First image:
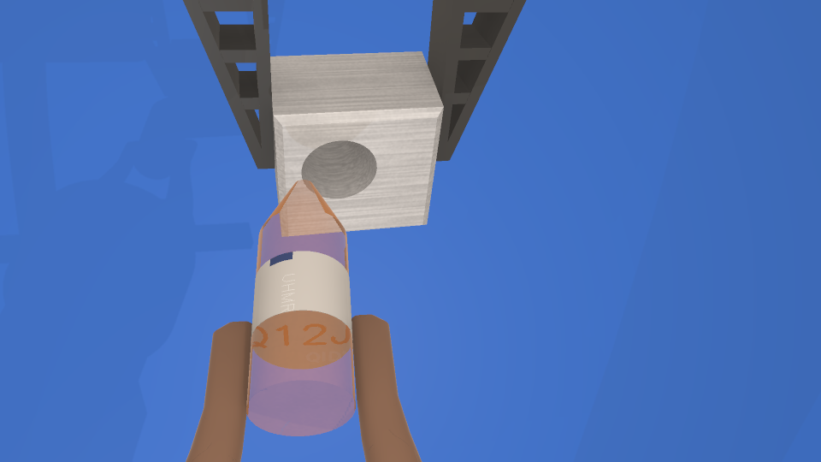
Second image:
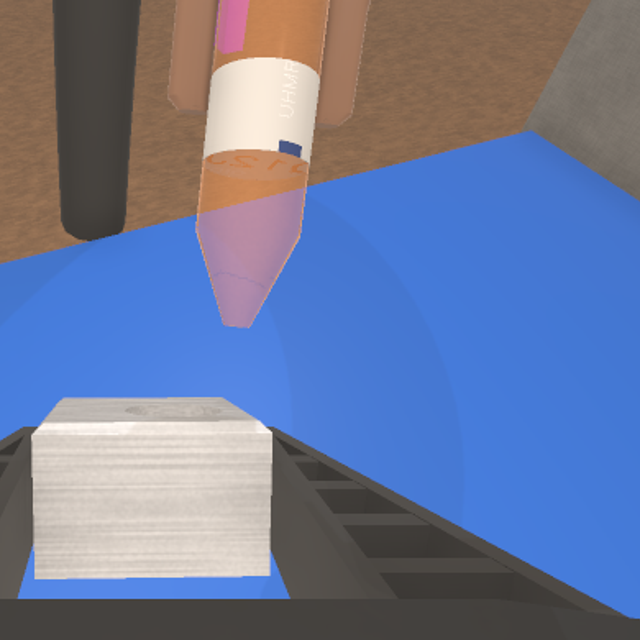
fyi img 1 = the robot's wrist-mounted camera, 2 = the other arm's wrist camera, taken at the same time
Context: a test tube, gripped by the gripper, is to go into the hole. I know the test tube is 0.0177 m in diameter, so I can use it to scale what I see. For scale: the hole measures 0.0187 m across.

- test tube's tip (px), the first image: [303, 187]
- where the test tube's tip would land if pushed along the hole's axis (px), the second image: [235, 417]
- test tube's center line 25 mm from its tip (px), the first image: [302, 274]
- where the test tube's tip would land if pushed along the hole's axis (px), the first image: [297, 141]
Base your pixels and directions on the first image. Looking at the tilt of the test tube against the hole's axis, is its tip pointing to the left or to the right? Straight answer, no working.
right
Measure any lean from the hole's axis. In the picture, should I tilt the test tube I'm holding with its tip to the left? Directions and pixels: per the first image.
Yes
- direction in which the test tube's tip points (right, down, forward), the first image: [-0.10, -0.71, 0.69]
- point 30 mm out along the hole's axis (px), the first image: [357, 260]
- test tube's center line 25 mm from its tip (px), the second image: [253, 179]
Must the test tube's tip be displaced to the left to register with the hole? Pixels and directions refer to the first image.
no
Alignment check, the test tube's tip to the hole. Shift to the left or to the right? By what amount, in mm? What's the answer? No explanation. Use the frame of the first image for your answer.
8.8 mm right
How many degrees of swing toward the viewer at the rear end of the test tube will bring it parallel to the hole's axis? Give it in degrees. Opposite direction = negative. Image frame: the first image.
-1
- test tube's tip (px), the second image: [236, 326]
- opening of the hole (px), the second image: [173, 410]
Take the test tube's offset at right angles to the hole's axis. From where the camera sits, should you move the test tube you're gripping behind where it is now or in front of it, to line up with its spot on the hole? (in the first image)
Behind
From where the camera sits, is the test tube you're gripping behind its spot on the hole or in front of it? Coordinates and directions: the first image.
In front
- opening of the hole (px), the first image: [339, 170]
